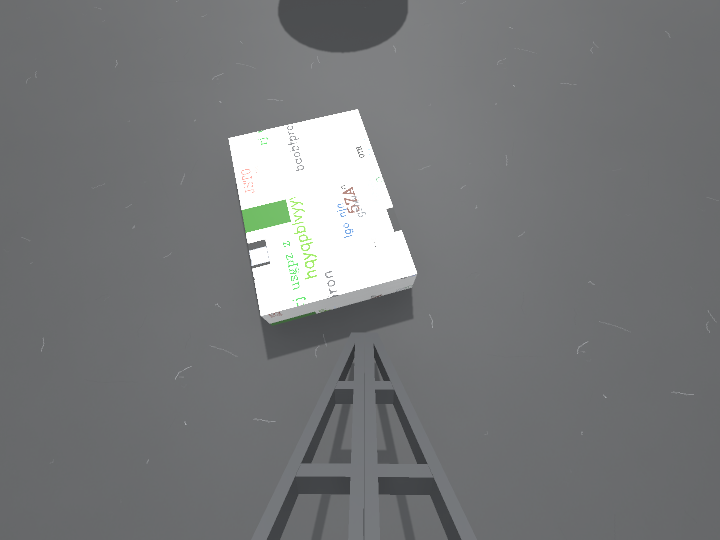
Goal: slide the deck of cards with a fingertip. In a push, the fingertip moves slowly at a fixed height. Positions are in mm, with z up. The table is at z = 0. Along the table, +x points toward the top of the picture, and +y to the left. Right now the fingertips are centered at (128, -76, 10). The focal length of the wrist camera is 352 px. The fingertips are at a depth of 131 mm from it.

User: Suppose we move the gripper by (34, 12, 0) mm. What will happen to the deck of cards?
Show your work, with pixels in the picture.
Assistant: The push goes from (364, 338) to (333, 253).
In the picture, it goes mostly up.
The center of mass is at (317, 210).
The push's line passes through the center of mass.
Pushing up, through the center of mass, slides it with almost no turn.
Answer: It slides along with almost no turn.
